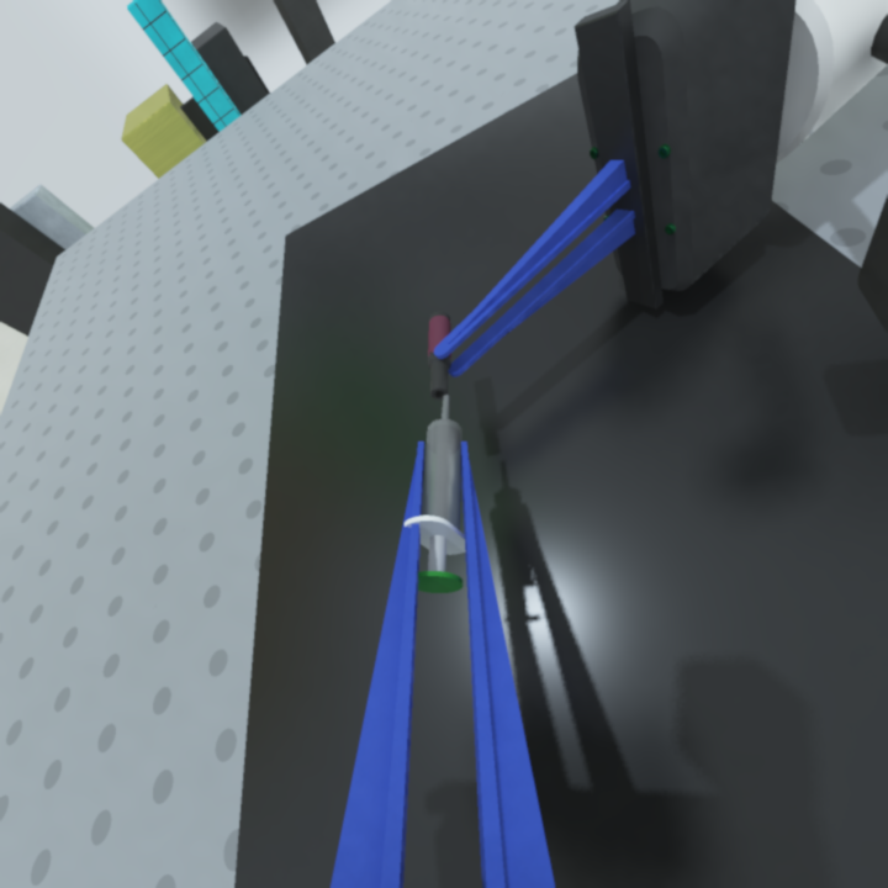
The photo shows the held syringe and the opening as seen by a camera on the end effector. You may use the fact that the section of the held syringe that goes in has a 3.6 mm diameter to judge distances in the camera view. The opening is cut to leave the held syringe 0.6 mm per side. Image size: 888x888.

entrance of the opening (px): (439, 394)
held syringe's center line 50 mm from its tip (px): (440, 497)
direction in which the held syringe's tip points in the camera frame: [0.04, -0.79, 0.61]
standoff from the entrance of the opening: 5.1 mm
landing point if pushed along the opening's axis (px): (446, 388)

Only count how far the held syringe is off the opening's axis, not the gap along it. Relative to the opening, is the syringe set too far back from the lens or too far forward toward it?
Too far forward toward the lens, 3.5 mm.

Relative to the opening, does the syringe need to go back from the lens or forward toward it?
Back from the lens, 3.5 mm.

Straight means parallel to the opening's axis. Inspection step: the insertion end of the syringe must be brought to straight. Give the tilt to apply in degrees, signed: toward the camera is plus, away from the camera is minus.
2°

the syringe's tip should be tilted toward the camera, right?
yes

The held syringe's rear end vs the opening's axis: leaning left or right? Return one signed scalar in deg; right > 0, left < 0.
-3

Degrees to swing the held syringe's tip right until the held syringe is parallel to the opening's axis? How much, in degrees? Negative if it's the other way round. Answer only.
-3

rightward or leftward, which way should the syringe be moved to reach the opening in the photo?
leftward

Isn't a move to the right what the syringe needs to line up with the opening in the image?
No
